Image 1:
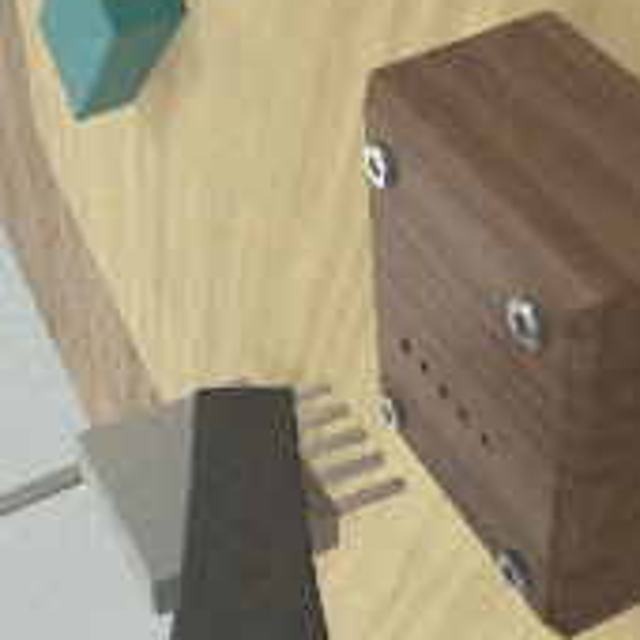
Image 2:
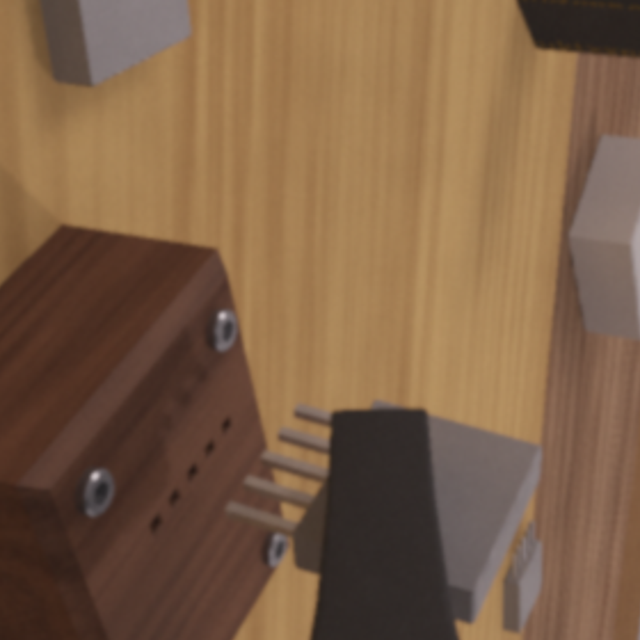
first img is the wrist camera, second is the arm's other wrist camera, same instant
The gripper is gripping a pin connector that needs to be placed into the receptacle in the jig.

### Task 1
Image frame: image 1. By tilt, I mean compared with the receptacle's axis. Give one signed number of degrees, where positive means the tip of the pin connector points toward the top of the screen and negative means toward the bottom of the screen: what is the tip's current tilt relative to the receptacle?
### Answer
-3.4
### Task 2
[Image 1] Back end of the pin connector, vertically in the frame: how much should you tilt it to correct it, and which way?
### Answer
3.4°, down
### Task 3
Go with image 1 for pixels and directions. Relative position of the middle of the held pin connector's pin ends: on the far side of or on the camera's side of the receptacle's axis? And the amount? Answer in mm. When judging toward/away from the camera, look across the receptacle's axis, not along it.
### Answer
3.1 mm to the far side
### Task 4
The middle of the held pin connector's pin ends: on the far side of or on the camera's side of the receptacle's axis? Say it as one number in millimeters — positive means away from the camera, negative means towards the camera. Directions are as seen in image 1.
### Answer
3.1
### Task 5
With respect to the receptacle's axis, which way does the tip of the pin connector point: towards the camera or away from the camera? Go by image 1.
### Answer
away
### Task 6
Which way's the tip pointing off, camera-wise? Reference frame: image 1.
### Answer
Away from the camera.
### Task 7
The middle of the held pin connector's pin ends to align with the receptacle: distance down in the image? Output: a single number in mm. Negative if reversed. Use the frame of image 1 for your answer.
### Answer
-0.5
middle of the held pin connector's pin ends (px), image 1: (365, 432)
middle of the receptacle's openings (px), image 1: (443, 392)
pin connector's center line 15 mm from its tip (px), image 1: (215, 485)
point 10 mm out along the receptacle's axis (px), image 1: (346, 434)
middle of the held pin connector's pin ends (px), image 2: (263, 457)
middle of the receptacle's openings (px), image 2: (193, 474)
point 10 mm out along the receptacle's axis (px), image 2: (285, 494)
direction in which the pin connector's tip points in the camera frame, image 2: [-0.93, -0.25, 0.26]
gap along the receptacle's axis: 7.4 mm
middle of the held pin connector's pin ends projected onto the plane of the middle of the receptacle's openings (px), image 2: (195, 443)
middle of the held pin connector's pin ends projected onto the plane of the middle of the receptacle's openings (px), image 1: (435, 401)
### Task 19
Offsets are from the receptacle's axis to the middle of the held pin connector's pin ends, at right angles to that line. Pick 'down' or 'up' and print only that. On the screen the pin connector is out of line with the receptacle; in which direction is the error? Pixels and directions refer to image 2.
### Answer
up
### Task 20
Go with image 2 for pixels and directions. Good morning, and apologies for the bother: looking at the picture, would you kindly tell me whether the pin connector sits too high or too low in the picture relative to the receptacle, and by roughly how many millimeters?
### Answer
Too high, by 2.9 mm
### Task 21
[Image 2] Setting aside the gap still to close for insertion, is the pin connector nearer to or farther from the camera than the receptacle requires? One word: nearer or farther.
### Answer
nearer
